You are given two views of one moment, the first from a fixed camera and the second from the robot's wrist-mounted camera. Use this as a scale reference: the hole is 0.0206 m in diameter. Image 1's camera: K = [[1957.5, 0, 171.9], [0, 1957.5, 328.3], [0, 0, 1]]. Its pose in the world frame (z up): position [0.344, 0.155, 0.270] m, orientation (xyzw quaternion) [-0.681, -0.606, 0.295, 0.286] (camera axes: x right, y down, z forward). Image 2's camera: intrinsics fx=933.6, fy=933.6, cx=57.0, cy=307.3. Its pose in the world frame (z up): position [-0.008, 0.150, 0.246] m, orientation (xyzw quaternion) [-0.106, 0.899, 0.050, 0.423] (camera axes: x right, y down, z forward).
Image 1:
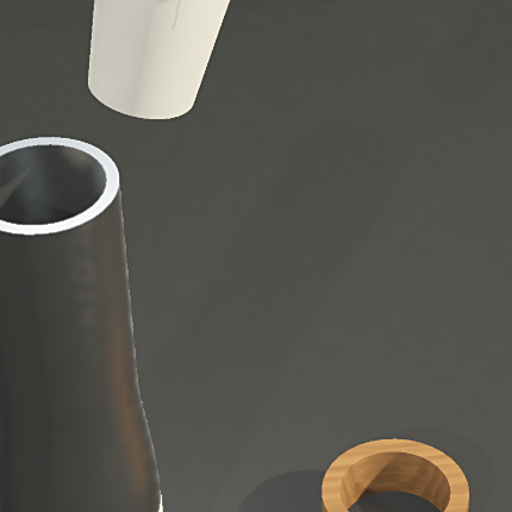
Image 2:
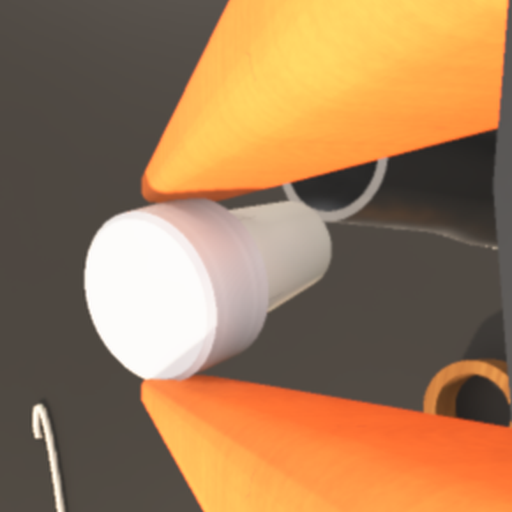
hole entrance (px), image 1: [40, 184]
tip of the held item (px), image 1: [141, 90]
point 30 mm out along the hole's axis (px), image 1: [19, 17]
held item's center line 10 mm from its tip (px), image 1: [153, 32]
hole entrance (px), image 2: [331, 158]
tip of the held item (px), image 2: [293, 244]
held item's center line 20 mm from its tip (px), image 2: [225, 269]
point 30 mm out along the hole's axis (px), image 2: [230, 141]
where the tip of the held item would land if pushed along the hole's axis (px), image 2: [332, 247]
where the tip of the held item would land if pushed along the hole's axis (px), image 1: [146, 157]
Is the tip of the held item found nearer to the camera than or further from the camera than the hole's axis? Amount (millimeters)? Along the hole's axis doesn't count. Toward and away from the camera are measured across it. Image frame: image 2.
3 mm nearer
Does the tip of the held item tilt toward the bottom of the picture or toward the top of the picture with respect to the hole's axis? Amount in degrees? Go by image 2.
15 deg up
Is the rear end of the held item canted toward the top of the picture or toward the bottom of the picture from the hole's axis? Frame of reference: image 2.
down
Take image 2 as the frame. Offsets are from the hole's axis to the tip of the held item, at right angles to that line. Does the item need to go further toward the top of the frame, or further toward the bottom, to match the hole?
Further toward the top
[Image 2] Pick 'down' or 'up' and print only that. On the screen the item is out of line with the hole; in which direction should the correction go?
up
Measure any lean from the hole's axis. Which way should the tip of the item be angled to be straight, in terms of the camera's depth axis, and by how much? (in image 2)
Toward the camera, 3°
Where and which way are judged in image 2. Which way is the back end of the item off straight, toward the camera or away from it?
Toward the camera, by 3°.
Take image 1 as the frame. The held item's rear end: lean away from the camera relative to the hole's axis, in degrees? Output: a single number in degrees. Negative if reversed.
+4
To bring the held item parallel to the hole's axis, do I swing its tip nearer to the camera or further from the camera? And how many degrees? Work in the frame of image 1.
4 deg further
